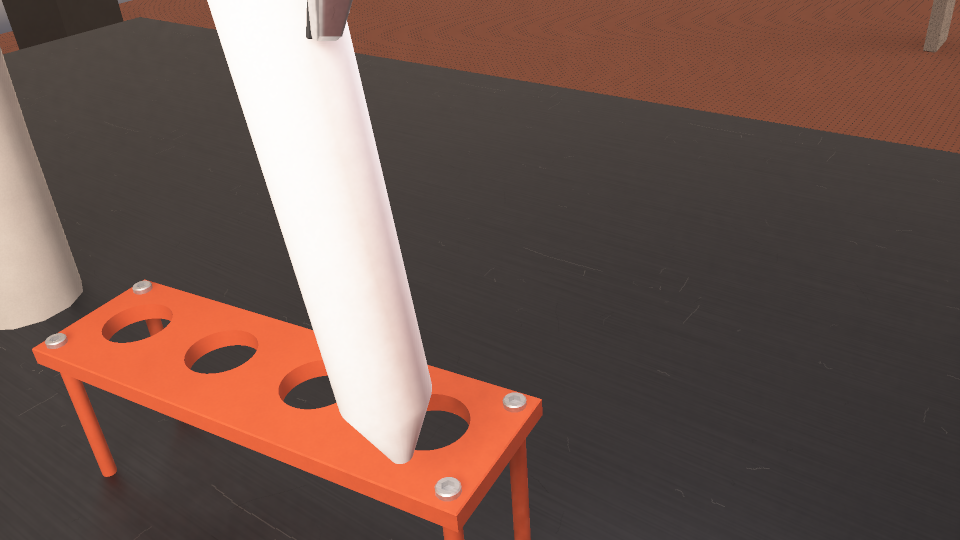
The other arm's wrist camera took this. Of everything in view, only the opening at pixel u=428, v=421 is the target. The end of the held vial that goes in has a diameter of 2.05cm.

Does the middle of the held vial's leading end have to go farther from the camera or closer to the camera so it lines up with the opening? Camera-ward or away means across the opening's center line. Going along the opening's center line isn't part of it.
Farther
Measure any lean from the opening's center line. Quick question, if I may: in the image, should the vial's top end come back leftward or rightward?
It should come back 5° rightward.
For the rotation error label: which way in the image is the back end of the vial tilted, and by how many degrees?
Left, 5°
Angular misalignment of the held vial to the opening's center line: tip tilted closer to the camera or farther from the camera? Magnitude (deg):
Farther, 1°
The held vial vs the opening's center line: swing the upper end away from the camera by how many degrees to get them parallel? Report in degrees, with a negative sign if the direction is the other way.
1
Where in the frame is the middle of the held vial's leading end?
(402, 455)
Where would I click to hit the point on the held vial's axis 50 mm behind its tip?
(351, 273)
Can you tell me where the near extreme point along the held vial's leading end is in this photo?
(403, 463)
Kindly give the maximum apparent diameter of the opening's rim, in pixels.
84 px
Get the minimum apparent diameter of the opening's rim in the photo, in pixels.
55 px
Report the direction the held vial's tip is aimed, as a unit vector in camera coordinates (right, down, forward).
[0.14, 0.83, 0.54]
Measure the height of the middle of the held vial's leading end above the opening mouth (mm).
15 mm
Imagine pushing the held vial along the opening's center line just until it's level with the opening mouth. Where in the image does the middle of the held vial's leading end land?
(409, 503)
